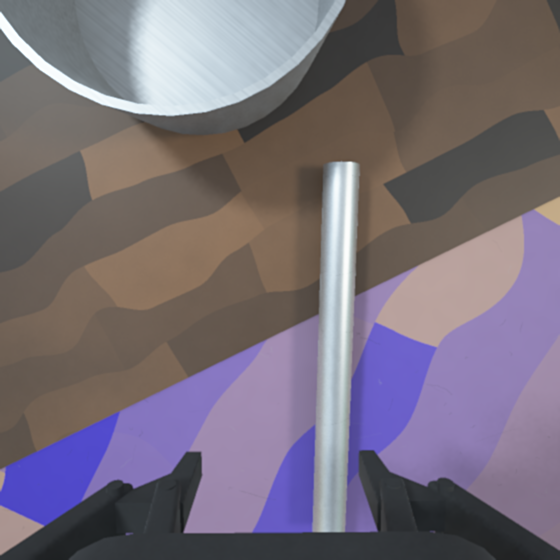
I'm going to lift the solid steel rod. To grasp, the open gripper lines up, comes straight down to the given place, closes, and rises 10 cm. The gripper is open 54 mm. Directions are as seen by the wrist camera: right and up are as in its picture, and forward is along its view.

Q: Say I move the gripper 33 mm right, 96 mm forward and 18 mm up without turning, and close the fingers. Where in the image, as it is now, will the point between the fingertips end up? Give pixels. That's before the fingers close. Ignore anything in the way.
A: [336, 357]

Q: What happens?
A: It's held firmly, and lifts cleanly.

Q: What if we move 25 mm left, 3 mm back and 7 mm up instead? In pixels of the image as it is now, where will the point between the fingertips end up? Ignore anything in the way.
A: [205, 447]

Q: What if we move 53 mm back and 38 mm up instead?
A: [280, 397]

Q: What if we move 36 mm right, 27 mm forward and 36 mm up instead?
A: [366, 346]

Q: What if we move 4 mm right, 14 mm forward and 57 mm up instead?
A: [289, 297]
